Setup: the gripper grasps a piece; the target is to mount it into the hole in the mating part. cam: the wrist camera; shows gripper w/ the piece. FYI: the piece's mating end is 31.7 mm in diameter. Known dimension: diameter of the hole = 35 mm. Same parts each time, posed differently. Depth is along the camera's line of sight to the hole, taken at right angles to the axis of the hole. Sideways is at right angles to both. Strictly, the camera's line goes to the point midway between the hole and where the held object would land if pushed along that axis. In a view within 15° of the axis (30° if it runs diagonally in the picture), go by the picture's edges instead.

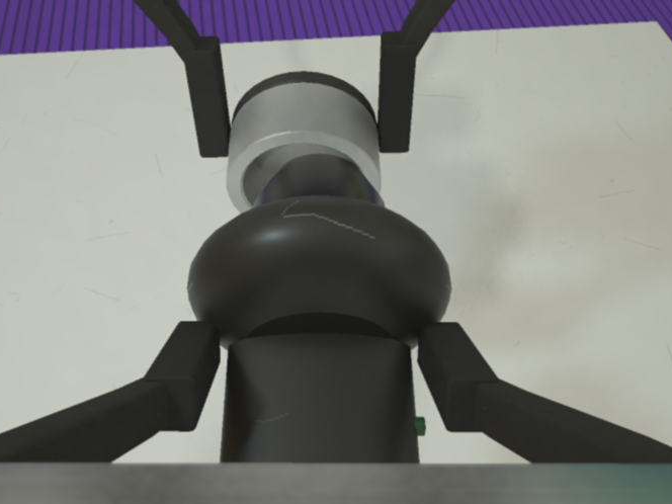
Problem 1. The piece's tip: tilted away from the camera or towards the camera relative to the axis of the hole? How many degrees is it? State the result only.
towards, 2°

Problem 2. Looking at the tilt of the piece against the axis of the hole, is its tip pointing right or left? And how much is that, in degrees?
0°

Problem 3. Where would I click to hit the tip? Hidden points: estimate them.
[319, 185]

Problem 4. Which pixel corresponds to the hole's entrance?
[303, 189]

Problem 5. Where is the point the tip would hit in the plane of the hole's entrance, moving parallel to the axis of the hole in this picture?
[318, 134]

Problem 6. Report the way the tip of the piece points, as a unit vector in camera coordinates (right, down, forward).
[0.00, -0.87, 0.50]

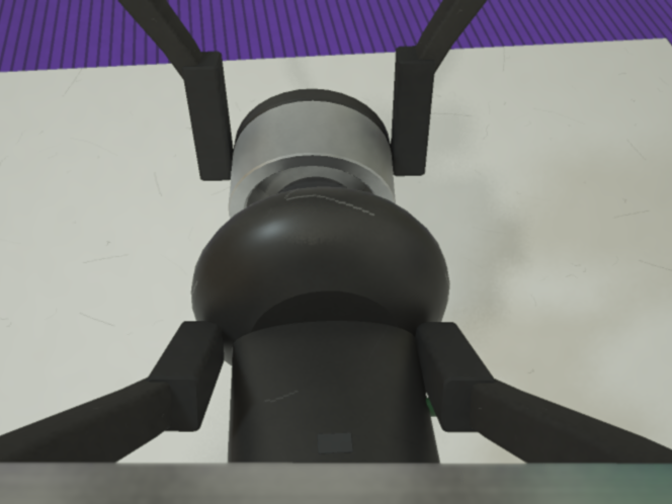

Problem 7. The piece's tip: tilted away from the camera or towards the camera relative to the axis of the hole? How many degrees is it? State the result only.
away, 11°

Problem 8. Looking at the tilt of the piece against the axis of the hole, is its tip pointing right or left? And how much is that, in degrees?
left, 3°

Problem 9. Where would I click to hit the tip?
[314, 212]

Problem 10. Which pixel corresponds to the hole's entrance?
[312, 215]

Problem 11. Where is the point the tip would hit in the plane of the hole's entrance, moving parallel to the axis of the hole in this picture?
[314, 206]

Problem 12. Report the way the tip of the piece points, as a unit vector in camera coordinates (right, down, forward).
[-0.05, -0.72, 0.69]

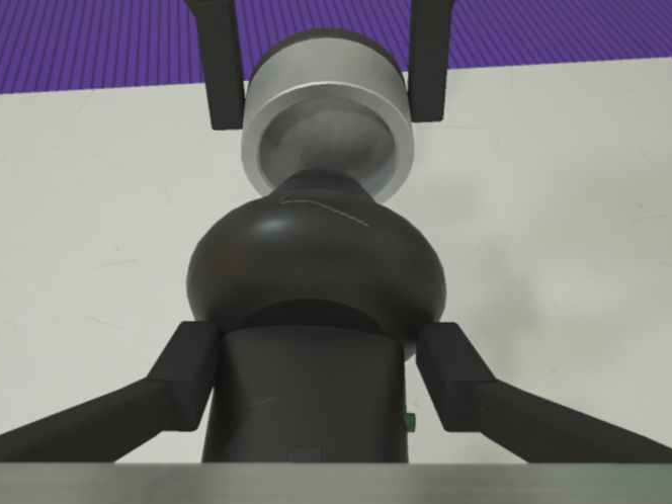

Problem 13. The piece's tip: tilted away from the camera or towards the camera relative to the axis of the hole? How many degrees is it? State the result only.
0°

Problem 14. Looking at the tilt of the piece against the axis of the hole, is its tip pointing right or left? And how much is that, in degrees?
right, 3°

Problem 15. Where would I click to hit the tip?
[322, 201]

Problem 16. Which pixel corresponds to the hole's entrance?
[327, 158]

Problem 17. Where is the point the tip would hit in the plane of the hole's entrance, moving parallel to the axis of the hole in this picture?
[321, 177]

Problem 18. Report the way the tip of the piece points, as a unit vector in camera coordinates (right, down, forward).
[0.05, -0.78, 0.62]

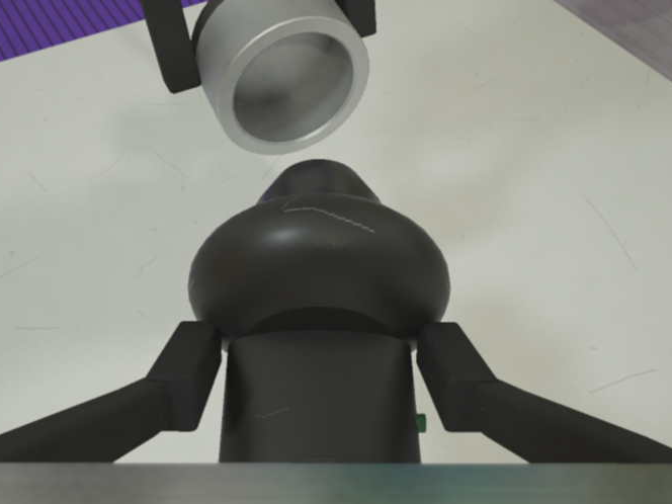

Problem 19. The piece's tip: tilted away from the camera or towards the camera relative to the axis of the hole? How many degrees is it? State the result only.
away, 10°

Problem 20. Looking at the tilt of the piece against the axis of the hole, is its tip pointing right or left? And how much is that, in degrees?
right, 21°

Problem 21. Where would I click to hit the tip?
[318, 191]

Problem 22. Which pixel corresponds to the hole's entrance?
[295, 93]

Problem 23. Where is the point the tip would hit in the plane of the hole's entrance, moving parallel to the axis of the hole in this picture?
[272, 109]

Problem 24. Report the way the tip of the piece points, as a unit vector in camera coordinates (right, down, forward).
[0.00, -0.83, 0.55]

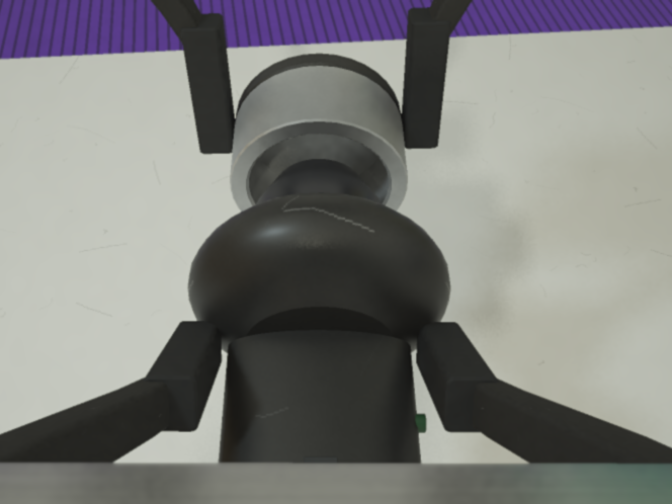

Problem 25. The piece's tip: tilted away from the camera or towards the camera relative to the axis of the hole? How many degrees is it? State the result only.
0°

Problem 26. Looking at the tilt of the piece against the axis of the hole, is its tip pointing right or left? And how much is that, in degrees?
0°

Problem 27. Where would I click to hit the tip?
[318, 191]

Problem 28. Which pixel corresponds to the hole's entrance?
[318, 189]

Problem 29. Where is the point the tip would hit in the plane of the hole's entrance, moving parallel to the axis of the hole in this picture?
[318, 189]

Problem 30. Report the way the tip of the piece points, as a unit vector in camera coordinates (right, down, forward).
[0.00, -0.83, 0.55]

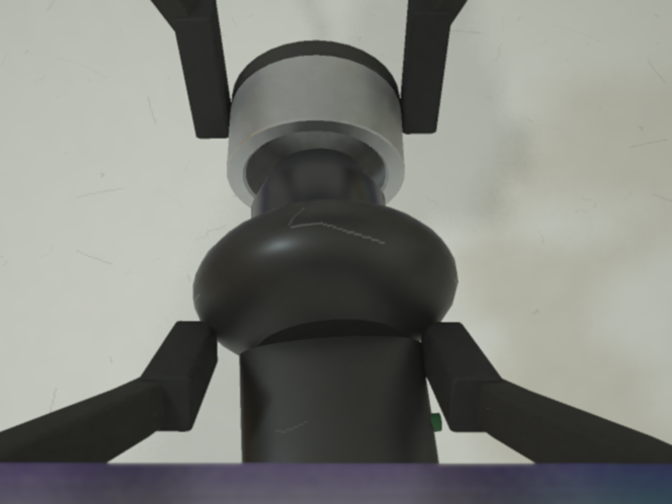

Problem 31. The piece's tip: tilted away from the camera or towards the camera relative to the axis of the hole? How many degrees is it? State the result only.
0°

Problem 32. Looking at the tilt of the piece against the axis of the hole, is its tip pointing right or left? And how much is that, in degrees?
left, 4°

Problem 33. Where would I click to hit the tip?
[315, 178]

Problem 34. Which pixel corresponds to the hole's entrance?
[315, 179]

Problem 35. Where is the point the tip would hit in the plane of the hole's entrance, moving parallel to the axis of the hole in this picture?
[315, 167]

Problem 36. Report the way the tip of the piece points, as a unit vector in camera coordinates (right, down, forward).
[-0.07, -0.90, 0.43]
